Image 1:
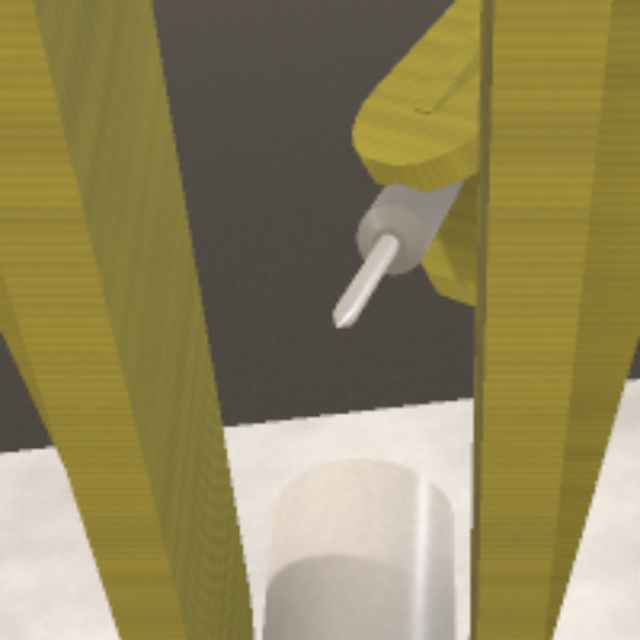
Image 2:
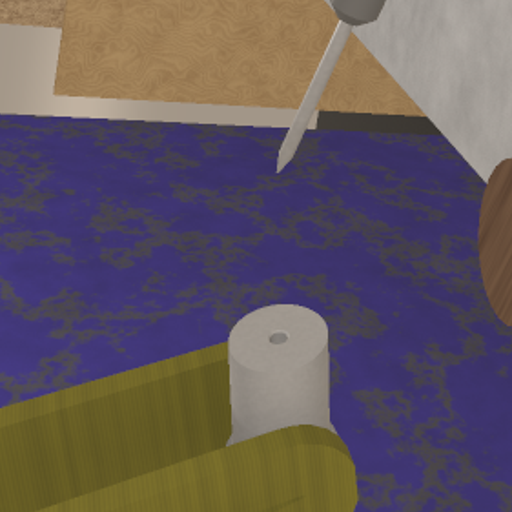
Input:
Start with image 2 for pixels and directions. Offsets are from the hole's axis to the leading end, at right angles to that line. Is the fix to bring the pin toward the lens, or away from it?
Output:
Toward the lens, 3.5 mm.
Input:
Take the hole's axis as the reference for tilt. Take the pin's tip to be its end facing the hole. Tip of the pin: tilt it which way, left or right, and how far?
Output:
24° to the right
